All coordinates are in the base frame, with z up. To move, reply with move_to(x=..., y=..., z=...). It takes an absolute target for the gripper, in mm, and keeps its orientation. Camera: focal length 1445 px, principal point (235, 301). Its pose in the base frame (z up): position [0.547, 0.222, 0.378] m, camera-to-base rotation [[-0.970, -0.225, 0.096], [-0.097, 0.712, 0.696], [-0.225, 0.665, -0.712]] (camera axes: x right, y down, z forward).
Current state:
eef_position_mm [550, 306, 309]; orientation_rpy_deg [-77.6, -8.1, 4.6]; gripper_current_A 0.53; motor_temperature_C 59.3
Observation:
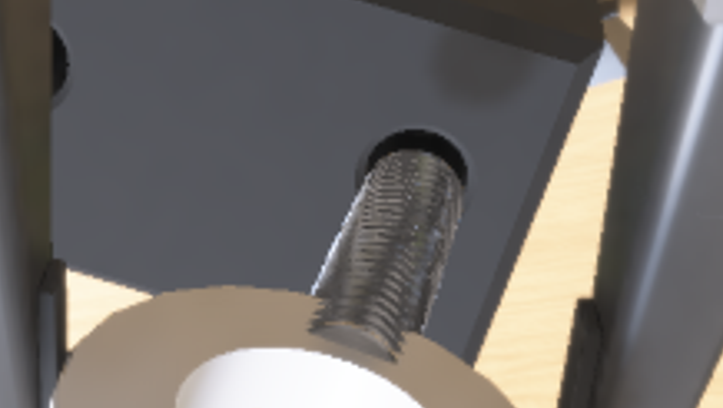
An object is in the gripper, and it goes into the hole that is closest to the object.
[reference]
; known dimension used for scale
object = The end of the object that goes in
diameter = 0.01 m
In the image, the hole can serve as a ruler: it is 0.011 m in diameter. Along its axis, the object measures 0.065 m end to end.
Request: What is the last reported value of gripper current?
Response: 0.53 A
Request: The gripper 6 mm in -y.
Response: move_to(x=550, y=300, z=309)
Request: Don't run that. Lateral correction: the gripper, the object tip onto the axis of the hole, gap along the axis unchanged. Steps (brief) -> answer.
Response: Now at [550, 306, 309]
Move by [0, 4, 1]
x: 550 + 0 = 550
y: 306 + 4 = 310
z: 309 + 1 = 310
Final answer: move_to(x=550, y=310, z=310)
